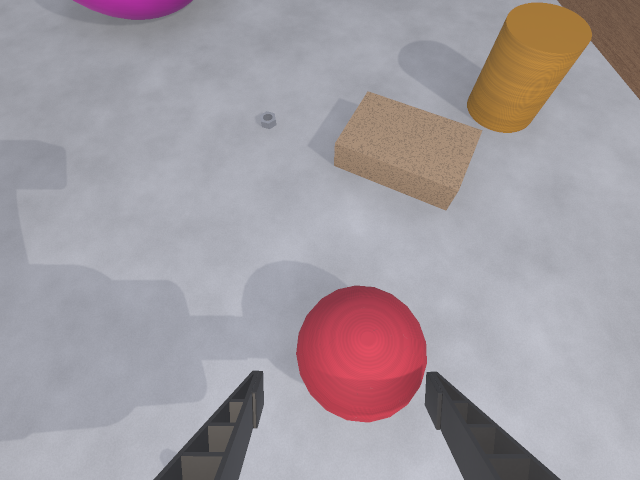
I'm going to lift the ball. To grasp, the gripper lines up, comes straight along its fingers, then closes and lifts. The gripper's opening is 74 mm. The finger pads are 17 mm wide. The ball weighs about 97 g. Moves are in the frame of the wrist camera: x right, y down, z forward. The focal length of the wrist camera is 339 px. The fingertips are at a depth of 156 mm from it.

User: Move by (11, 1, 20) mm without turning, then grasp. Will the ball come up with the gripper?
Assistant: Yes
